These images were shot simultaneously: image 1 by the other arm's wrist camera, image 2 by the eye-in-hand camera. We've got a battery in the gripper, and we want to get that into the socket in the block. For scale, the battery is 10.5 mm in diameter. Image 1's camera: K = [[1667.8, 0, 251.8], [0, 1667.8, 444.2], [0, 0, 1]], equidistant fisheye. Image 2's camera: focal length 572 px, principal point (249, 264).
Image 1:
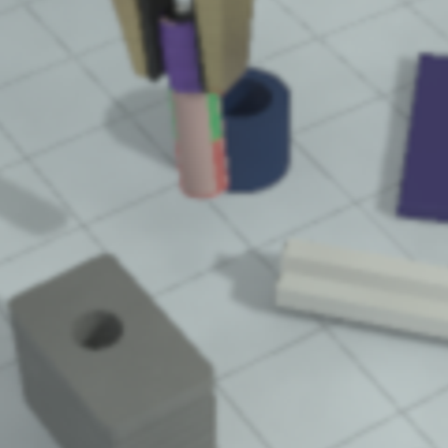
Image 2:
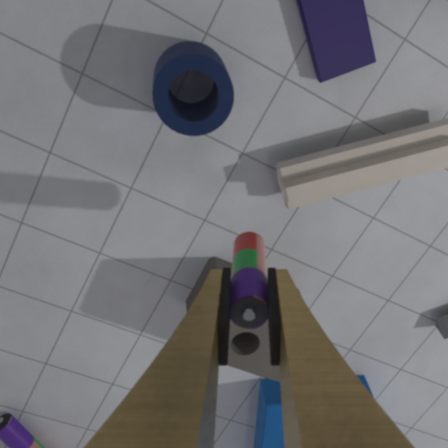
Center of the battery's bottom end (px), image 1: (204, 186)
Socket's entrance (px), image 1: (97, 330)
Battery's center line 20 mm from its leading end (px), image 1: (195, 110)
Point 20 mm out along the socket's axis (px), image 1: (89, 262)
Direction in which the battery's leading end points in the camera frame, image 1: [0.07, 0.73, 0.68]
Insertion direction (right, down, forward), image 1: [0.01, 0.62, 0.78]
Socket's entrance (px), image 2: (245, 343)
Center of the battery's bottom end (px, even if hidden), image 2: (249, 245)
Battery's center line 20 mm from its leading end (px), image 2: (249, 272)
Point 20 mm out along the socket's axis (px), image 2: (252, 380)
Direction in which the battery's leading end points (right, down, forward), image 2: [0.00, -0.43, 0.90]
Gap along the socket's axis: 0.4 cm
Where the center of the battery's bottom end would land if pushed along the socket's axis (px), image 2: (247, 239)
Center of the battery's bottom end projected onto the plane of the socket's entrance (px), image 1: (204, 200)
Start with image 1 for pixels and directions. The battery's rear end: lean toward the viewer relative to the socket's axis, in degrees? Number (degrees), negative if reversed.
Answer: -9
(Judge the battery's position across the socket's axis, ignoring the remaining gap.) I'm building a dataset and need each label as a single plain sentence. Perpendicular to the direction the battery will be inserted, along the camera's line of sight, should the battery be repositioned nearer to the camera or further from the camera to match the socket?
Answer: It should be repositioned nearer to the camera.
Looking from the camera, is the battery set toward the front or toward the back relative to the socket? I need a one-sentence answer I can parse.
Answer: It is set toward the back.
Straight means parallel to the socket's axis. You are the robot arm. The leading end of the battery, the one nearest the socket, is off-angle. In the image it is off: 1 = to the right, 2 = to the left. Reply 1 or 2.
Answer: 1
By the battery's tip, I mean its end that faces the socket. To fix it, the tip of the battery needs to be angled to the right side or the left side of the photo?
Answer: It needs to be angled to the left side.
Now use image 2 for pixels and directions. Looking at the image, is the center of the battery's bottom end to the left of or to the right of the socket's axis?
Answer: Right
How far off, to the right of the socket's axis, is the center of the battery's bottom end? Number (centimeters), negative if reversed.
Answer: 0.9
